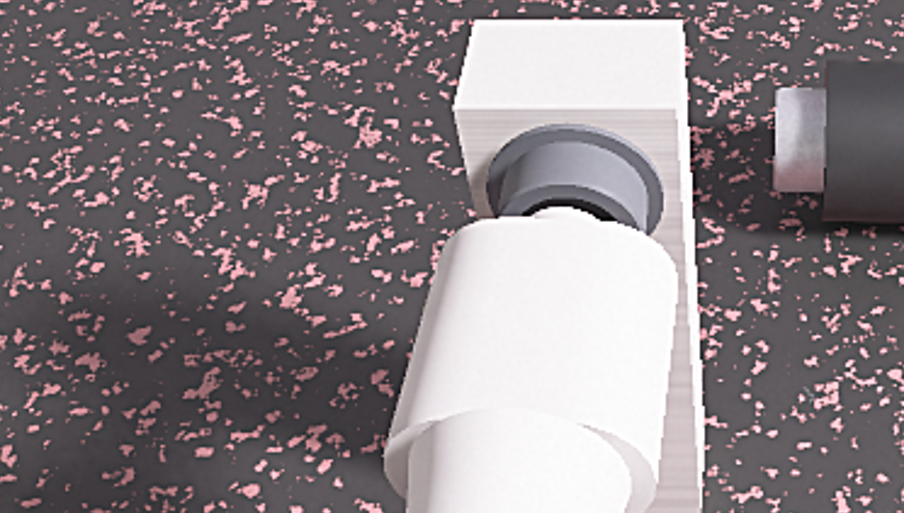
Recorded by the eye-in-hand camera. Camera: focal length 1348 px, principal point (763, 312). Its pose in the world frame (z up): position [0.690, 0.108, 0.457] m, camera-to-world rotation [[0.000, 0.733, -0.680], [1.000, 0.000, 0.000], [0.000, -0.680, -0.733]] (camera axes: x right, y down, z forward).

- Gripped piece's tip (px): (566, 241)
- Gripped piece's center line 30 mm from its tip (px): (527, 440)
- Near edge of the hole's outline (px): (575, 198)
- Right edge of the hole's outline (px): (623, 245)
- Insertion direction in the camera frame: [0.00, -0.73, 0.68]
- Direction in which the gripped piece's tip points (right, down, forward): [0.04, -0.73, 0.68]
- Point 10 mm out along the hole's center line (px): (561, 297)
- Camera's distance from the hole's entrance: 16.7 cm
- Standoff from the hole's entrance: 2.6 mm
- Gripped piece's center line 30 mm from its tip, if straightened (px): (537, 440)
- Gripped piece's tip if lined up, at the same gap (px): (567, 252)
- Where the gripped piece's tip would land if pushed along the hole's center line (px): (568, 226)
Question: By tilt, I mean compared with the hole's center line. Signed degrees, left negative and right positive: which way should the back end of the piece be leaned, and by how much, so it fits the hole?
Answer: +2°
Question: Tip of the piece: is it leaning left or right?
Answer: Right.
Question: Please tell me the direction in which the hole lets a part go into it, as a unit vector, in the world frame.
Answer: [-1.00, 0.00, 0.00]
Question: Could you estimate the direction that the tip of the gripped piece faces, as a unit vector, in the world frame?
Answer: [-1.00, 0.04, 0.00]
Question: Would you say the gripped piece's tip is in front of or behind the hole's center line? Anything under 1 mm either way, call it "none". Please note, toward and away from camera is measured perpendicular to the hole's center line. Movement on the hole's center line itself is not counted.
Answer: In front
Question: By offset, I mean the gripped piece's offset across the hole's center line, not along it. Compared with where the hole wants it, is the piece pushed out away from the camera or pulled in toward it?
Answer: Pulled in
